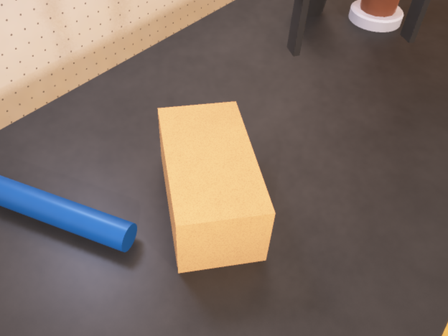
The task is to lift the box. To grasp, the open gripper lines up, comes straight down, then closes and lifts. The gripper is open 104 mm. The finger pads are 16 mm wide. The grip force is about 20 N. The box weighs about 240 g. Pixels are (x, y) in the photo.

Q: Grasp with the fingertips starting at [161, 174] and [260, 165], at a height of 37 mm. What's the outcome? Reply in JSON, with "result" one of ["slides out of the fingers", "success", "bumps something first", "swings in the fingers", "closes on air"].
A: {"result": "success"}
